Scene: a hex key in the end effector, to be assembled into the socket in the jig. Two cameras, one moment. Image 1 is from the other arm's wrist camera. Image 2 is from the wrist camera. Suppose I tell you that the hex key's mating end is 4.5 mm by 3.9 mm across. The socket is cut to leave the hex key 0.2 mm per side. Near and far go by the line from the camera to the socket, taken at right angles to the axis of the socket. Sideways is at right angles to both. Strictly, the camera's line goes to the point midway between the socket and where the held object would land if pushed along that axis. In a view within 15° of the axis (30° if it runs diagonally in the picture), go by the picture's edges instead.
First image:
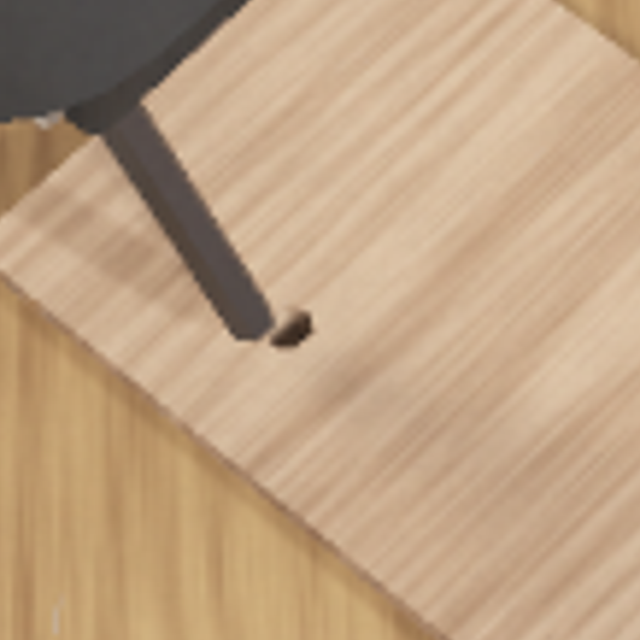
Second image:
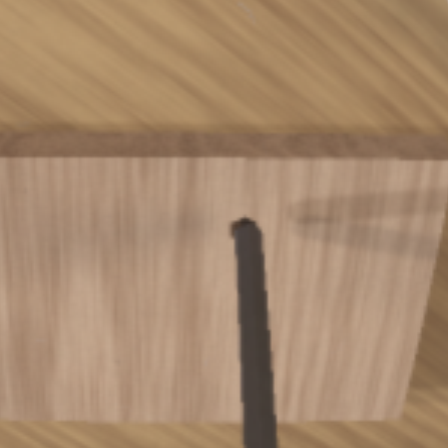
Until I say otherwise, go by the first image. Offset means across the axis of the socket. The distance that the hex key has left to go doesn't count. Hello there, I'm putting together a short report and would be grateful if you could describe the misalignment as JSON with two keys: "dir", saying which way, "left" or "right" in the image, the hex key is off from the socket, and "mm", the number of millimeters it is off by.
{"dir": "left", "mm": 2.3}
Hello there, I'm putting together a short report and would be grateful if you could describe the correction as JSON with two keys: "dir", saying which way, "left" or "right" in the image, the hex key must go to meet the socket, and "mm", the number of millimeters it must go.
{"dir": "right", "mm": 2.3}
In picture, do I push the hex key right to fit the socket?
Yes
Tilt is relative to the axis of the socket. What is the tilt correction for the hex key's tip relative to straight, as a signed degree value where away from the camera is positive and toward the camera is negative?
-1.8°
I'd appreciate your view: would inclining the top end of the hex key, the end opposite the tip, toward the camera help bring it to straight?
No
